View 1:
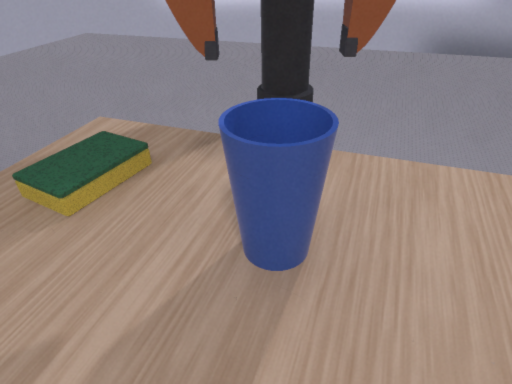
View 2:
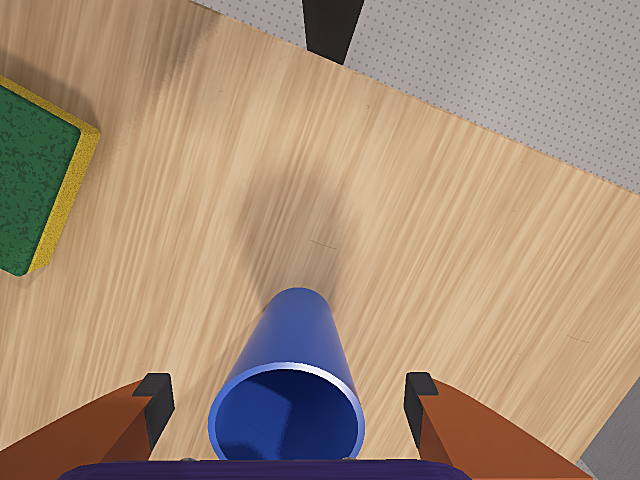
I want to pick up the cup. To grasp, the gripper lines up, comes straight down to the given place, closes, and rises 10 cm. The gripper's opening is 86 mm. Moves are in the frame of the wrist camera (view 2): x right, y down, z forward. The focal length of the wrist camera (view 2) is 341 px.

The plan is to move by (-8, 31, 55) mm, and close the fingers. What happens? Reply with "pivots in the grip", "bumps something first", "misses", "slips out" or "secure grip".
secure grip

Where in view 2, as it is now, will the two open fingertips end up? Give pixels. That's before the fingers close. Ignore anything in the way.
(203, 403) and (364, 403)
